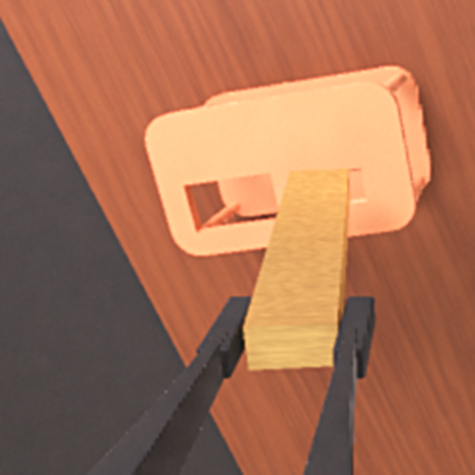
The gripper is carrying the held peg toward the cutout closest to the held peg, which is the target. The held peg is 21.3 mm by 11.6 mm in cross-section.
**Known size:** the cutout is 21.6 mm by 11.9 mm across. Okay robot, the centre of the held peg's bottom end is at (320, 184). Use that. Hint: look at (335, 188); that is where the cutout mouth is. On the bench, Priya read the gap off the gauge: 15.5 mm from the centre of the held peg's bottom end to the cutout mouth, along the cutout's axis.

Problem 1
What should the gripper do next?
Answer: Tilt the held peg's rear end 11° left and 5° toward the top of the picture, pivoting on its tip. Turn it 10° counterclockwise, as seen from its rear end. Shift the held peg 1.8 mm right and 5.7 mm toward the bottom of the picture. Then guide it straight in.
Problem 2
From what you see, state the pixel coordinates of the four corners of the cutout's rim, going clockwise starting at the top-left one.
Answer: (305, 178), (359, 170), (365, 199), (312, 206)
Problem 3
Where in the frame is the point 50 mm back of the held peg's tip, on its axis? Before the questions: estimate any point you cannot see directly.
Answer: (310, 239)
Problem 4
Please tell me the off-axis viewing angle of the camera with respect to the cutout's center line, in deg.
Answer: 20°
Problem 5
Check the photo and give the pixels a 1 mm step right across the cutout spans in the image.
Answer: 2.5
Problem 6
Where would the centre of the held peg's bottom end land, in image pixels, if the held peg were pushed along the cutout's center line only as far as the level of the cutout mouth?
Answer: (330, 174)
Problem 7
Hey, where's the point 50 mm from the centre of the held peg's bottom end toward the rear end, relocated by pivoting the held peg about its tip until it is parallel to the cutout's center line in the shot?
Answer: (279, 226)
